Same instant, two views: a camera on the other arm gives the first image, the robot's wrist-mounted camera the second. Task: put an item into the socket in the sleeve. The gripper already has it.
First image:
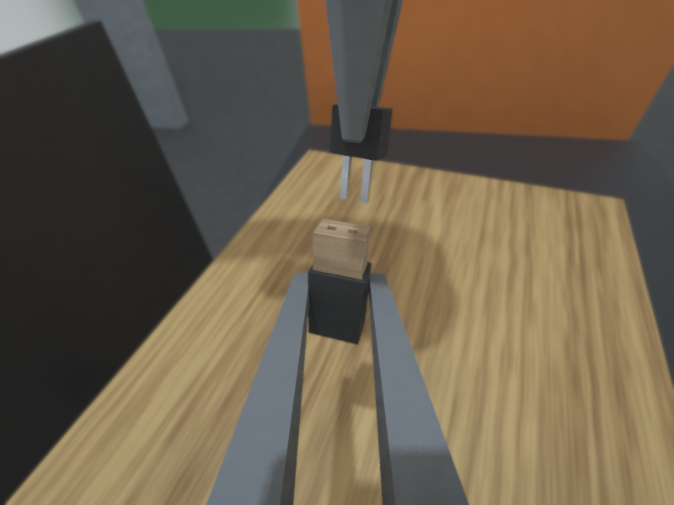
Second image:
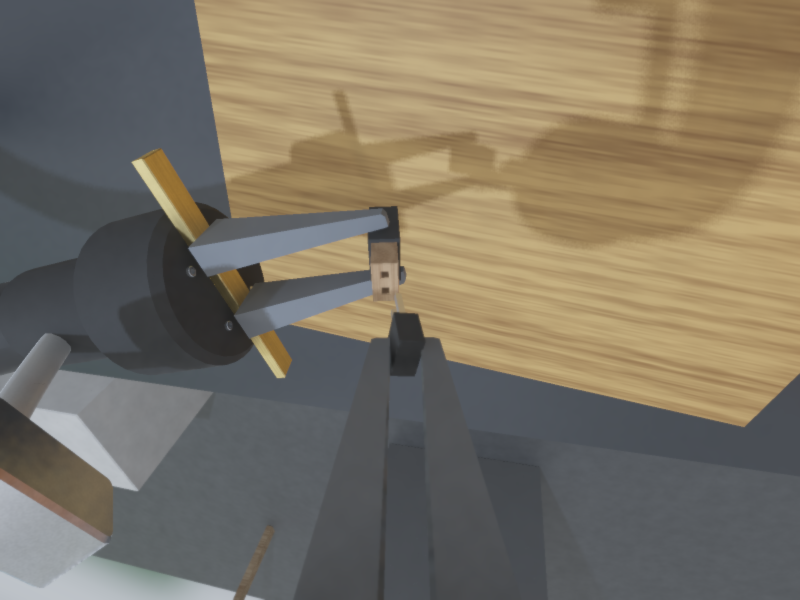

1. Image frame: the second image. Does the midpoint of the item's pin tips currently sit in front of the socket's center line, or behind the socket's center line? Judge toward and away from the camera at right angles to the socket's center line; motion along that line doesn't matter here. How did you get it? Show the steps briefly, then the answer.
The second image: leading end at (395, 303), socket at (385, 283)
The first image: leading end at (354, 200), socket at (342, 228)
Let g be the gap along the axis, d the offset away from the second image's camera, and s the offset to the right in the second image
s ≈ 3.9 mm
In the second image it looks 8.2 mm out along the axis: 0.58 g + 0.81 d - 0.02 s = 8.2
In the first image it looks 10.5 mm out along the axis: 0.88 g - 0.11 d + 0.46 s = 10.5
Solving: g = 10.3 mm, d = 2.9 mm
Final answer: behind
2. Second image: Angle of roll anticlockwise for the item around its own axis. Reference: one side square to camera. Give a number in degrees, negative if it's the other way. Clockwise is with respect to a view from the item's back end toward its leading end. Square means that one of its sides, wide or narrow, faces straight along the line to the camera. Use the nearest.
-20
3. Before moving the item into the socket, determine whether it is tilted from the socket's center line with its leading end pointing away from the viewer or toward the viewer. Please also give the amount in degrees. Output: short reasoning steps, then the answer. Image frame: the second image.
Leading end at (395, 303)
30 mm back along its center line: (407, 357)
If it were straight, that would be at (398, 358)
The difference has a component of 0.1 px toward the viewer
At about 2.06 px/mm, that's 0.1 / 2.06 = 0.0 mm
Its back end leans asin(0.0 / 30) = 0° that way
Final answer: 0°
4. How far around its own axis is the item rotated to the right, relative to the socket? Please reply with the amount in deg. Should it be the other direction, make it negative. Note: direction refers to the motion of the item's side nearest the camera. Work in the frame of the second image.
12
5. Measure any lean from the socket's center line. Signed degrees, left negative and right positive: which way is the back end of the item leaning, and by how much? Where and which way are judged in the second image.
+5°
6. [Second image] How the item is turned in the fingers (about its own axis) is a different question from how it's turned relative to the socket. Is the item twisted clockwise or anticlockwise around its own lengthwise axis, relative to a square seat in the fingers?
clockwise
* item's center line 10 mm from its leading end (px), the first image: (356, 172)
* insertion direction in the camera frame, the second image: [-0.04, -0.61, 0.79]
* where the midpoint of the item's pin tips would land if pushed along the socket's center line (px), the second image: (394, 288)
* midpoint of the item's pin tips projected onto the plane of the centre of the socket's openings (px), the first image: (352, 225)
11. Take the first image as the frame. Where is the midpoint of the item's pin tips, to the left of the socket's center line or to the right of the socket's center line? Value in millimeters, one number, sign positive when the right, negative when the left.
3.7
